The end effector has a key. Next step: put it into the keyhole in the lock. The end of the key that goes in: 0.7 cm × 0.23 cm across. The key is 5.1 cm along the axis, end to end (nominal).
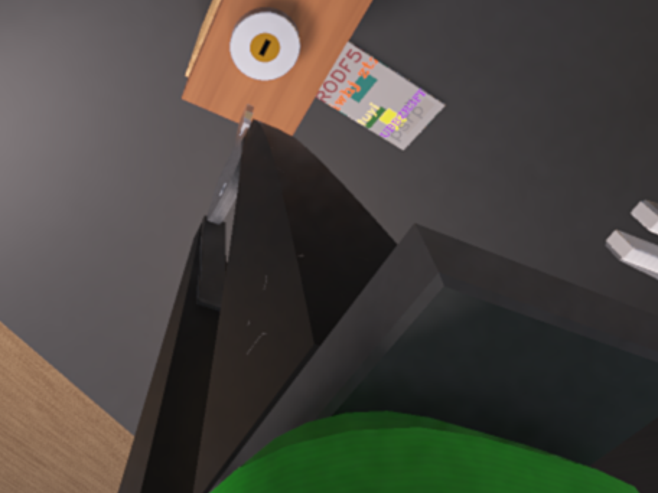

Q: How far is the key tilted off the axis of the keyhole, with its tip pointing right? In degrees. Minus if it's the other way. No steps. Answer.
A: 5

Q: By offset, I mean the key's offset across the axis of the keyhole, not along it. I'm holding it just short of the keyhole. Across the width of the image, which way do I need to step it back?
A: To the right.

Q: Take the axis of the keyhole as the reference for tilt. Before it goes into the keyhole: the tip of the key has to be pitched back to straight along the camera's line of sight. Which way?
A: Away from the lens

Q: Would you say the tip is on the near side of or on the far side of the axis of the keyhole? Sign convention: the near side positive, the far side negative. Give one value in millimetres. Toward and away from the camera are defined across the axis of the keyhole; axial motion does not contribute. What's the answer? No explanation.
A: 0.0
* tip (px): (249, 107)
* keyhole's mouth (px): (264, 47)
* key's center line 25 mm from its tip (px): (239, 148)
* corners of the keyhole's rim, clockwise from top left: (265, 38), (271, 41), (263, 56), (258, 54)
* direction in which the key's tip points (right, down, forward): [0.13, -0.61, 0.78]
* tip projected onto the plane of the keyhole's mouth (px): (253, 47)
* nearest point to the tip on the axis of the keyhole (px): (263, 108)
